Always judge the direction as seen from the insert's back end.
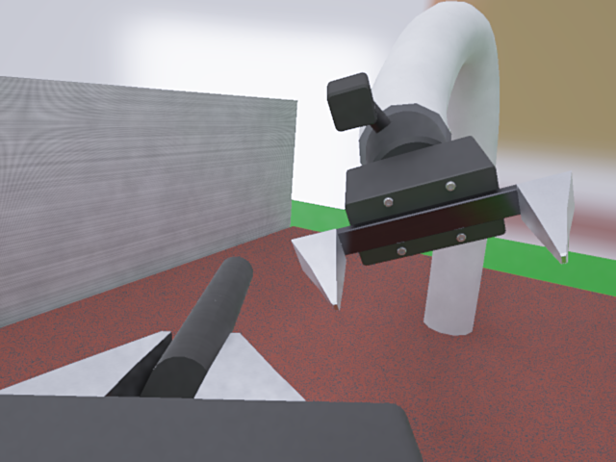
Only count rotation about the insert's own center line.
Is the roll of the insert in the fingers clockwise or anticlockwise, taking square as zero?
clockwise
